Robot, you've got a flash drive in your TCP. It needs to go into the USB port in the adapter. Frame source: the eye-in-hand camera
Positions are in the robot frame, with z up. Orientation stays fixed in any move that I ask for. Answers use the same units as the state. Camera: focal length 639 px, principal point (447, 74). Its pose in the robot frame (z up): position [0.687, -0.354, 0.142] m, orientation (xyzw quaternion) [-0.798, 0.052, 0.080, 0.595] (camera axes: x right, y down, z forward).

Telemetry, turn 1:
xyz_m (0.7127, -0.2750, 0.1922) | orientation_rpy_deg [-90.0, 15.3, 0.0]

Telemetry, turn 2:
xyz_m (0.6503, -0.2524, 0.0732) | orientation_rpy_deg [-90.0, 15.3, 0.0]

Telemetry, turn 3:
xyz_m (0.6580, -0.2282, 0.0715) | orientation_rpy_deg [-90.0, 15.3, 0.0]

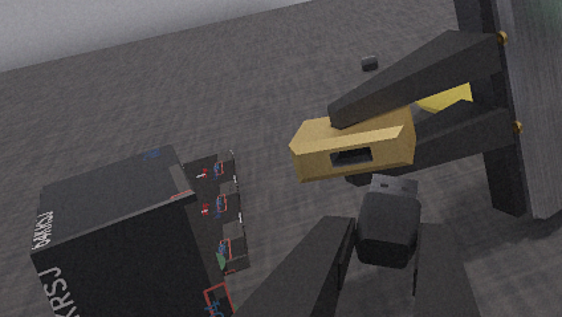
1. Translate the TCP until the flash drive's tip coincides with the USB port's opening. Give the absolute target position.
(0.6421, -0.2031, 0.0707)

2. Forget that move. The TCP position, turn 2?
(0.6503, -0.2524, 0.0732)

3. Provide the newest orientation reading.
[-90.0, 15.3, 0.0]

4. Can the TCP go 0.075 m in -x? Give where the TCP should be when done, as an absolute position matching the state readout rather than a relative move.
(0.5830, -0.2282, 0.0715)
